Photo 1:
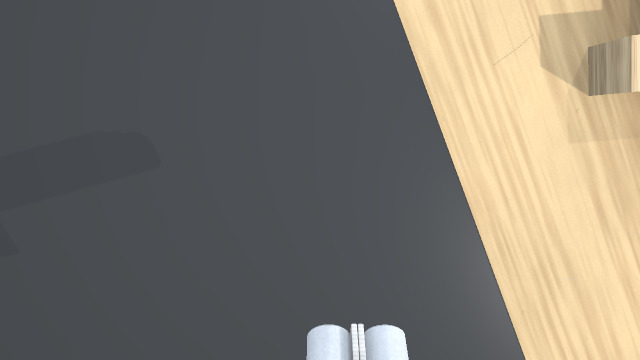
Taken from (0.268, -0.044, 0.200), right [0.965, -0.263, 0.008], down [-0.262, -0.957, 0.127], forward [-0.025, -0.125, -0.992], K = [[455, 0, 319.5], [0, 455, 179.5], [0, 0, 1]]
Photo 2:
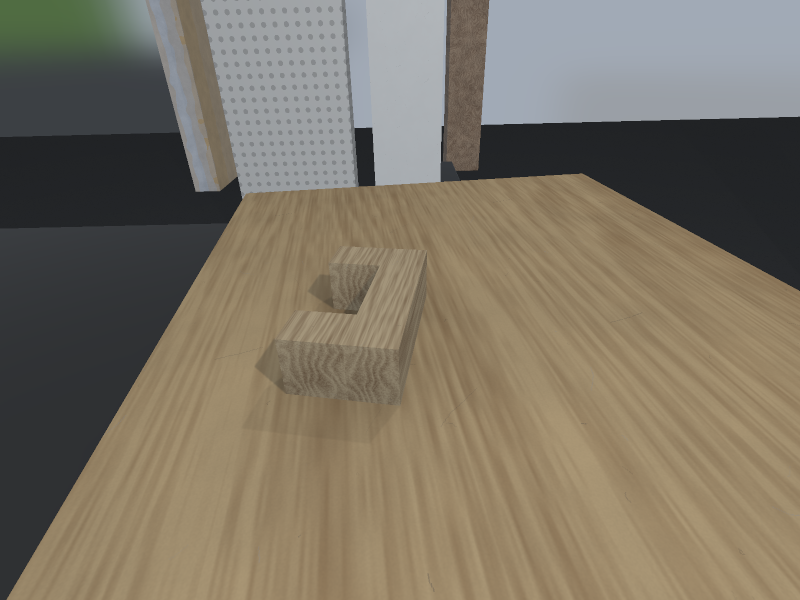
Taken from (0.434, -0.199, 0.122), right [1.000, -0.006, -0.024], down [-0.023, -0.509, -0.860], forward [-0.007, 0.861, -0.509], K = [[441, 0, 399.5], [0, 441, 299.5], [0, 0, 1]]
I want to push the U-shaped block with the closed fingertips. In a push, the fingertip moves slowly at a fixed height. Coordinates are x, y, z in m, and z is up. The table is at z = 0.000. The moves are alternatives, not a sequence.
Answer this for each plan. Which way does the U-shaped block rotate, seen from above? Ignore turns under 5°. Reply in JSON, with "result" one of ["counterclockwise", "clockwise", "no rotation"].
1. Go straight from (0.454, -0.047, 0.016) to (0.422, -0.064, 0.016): {"result": "clockwise"}
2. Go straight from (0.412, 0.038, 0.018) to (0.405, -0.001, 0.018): {"result": "counterclockwise"}
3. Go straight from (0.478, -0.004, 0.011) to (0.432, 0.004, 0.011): {"result": "counterclockwise"}
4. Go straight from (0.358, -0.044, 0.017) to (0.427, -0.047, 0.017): {"result": "counterclockwise"}
